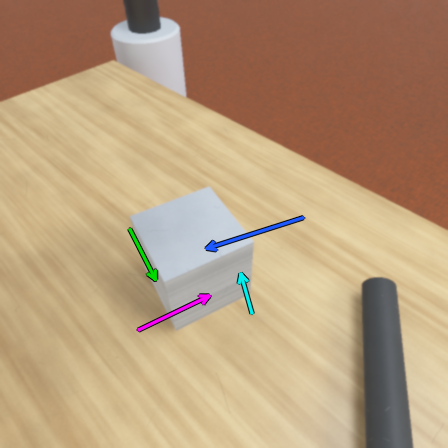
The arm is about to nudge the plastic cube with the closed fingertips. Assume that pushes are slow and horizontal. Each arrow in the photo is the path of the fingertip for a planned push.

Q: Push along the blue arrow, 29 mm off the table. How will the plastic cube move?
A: It slides along with almost no turn.
